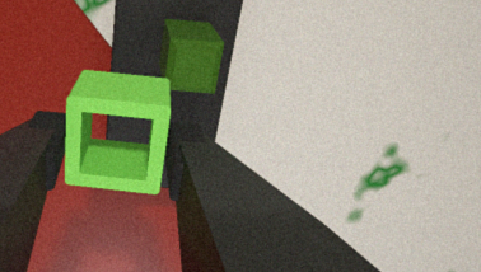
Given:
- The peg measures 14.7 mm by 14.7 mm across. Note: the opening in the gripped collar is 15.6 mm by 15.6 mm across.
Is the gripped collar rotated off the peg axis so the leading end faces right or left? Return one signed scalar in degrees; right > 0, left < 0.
3.3
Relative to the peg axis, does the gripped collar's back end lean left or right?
left
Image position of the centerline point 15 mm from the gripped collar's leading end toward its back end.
(116, 139)
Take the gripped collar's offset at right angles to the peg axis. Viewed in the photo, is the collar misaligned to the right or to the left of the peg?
Left
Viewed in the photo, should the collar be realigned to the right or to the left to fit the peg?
Right
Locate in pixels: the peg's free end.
(194, 68)
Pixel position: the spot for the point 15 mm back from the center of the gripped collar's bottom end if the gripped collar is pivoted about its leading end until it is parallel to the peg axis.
(120, 140)
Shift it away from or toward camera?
Toward
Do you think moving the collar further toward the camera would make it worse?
No
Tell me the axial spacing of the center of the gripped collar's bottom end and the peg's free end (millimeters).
11 mm
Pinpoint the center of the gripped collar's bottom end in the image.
(122, 114)
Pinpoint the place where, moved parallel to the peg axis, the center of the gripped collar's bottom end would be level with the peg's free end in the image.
(123, 98)
